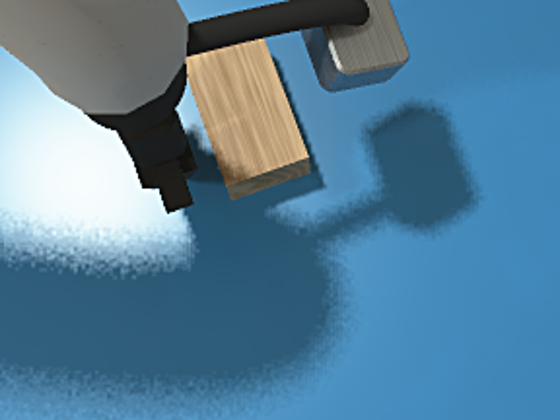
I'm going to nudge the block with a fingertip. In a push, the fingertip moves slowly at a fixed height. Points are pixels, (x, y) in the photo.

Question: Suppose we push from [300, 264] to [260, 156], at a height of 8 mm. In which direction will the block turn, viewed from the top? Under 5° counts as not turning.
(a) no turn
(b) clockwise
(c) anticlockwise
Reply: a
